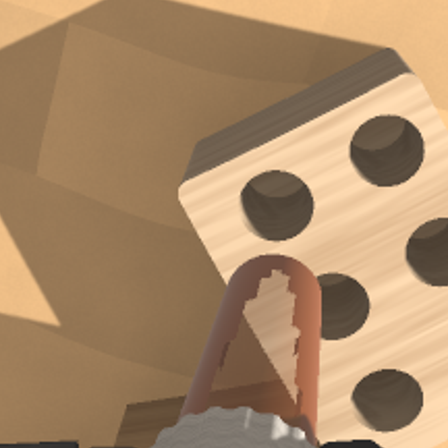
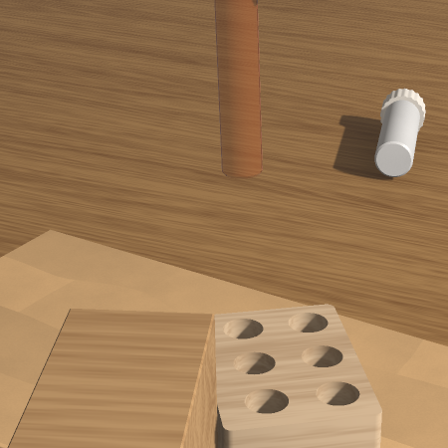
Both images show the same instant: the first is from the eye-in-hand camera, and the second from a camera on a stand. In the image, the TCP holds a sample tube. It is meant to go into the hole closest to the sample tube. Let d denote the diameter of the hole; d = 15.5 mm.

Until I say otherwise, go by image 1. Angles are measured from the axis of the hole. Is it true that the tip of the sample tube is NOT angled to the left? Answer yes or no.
yes
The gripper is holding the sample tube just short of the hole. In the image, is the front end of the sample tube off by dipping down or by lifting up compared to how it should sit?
down
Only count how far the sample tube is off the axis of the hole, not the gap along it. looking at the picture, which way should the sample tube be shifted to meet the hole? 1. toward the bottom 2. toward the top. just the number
1
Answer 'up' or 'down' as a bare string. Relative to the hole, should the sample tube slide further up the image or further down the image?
down
